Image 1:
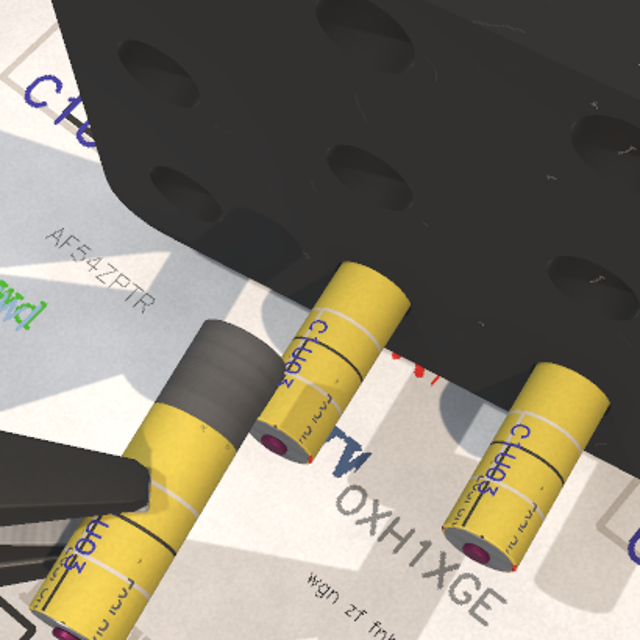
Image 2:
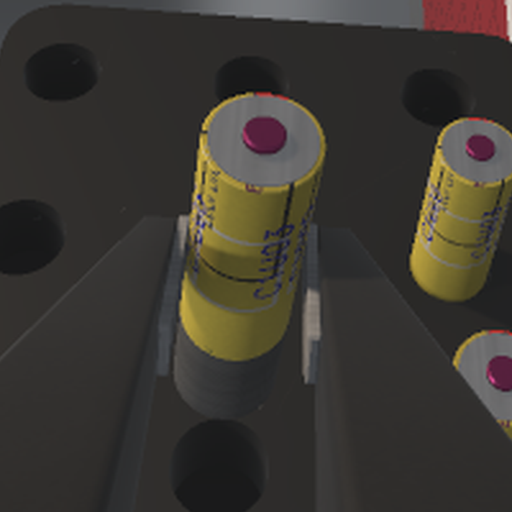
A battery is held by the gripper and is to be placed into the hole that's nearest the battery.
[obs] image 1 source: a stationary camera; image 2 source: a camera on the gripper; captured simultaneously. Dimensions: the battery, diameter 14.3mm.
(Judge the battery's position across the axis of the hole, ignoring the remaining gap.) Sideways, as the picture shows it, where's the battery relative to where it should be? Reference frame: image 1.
Too far left
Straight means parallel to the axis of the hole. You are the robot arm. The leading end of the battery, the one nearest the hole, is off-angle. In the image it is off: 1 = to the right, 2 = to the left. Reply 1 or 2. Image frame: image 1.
2
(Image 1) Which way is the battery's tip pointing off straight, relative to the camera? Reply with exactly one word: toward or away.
toward
